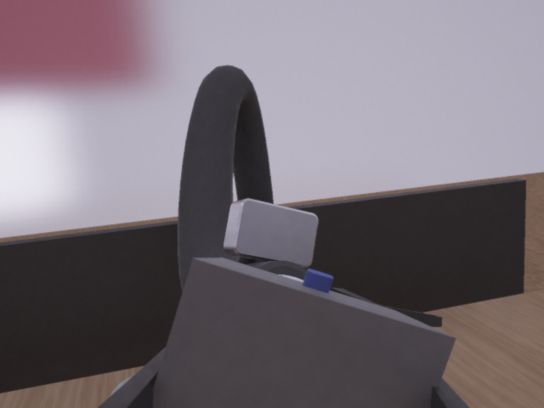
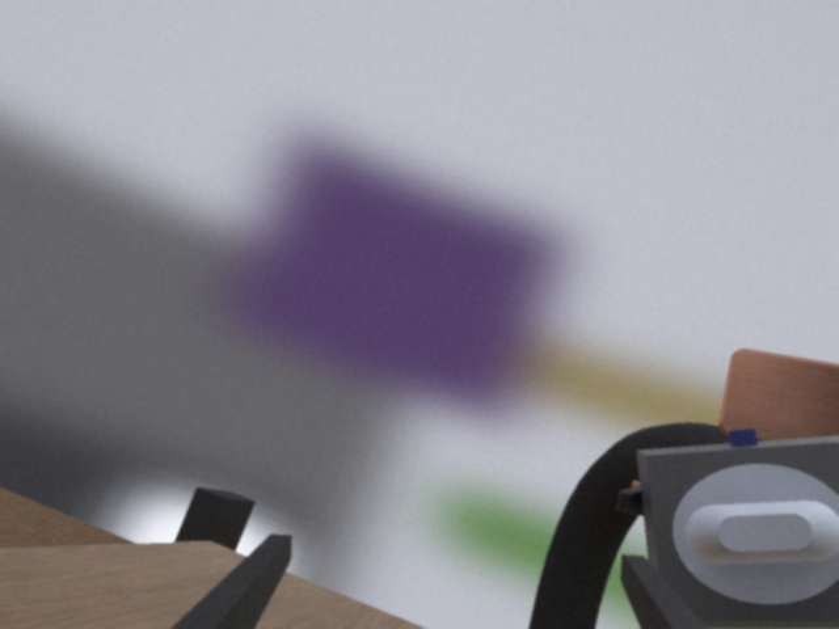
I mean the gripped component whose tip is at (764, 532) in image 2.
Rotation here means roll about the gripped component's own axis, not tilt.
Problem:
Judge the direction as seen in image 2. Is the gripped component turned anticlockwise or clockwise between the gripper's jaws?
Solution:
anticlockwise
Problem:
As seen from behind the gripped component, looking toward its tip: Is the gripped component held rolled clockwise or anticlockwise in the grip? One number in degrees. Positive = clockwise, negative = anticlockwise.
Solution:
15.2
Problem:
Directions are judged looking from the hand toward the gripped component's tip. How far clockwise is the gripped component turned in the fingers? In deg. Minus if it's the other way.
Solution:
15.2
